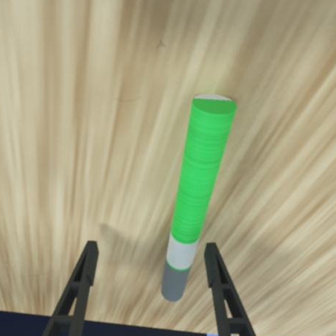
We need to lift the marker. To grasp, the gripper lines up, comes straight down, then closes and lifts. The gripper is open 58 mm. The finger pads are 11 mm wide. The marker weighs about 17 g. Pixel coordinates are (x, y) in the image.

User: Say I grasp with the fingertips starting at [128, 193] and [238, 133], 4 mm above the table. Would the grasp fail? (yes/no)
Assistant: no
